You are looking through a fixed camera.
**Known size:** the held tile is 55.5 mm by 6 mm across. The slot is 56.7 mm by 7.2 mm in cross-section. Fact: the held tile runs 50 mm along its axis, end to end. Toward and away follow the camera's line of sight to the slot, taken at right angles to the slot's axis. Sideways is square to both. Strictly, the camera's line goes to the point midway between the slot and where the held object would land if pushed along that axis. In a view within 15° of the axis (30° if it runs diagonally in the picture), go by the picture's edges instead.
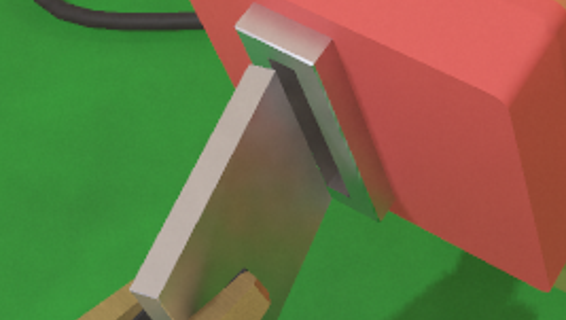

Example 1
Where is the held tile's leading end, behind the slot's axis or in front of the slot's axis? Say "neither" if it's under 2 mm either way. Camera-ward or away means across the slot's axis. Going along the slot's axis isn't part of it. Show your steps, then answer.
Leading end at x=293, y=135, slot at x=311, y=132
Gap along the axis ≈ 3.0 mm
Pushed straight in, it lands at x=301, y=124
Its miss has a component of 0.4 px toward the viewer
Scale that way ≈ 1.38 px/mm
Offset = 0.4 / 1.38 = 0.3 mm
Answer: neither

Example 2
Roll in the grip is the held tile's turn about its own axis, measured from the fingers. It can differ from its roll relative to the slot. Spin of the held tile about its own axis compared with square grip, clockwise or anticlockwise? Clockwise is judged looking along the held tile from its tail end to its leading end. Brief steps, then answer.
Across its leading end, its midline runs from x=281, y=132 to x=305, y=138
Square in the fingers, that would run from x=284, y=135 to x=302, y=134
So it's rolled about 29° clockwise
Answer: Clockwise

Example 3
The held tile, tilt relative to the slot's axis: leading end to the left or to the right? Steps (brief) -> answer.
Leading end at x=293, y=135
30 mm back along its center line: x=232, y=260
If it were straight, that would be at x=208, y=250
The difference has a component of 25.2 px to the right
At about 4.82 px/mm, that's 25.2 / 4.82 = 5.2 mm
Its tail end leans asin(5.2 / 30) = 10° that way, so its leading end points to the left
Answer: Left

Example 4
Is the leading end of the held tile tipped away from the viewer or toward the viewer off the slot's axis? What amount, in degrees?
6 deg away
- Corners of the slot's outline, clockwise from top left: x=266, y=56, x=294, y=70, x=351, y=198, x=326, y=185
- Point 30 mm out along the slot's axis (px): x=228, y=246
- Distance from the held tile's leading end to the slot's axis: 2.9 mm
